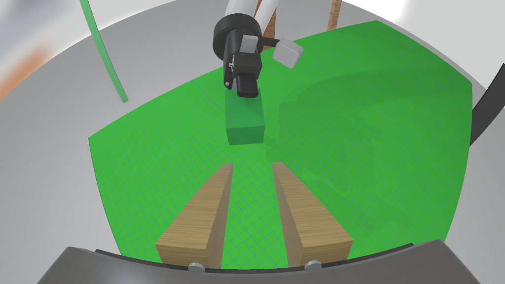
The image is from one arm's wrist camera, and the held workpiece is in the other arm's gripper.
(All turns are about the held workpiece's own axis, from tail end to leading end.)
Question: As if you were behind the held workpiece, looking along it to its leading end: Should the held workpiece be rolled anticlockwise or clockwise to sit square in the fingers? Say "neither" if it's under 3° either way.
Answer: Anticlockwise
